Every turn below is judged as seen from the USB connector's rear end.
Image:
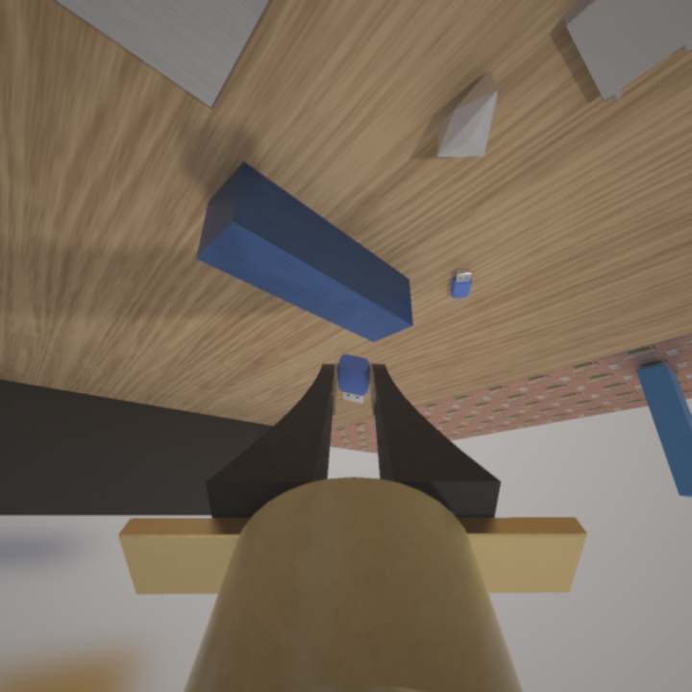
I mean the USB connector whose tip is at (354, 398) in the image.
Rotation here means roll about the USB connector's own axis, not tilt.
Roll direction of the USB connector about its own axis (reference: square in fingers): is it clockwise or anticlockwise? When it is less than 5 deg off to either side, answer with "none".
clockwise
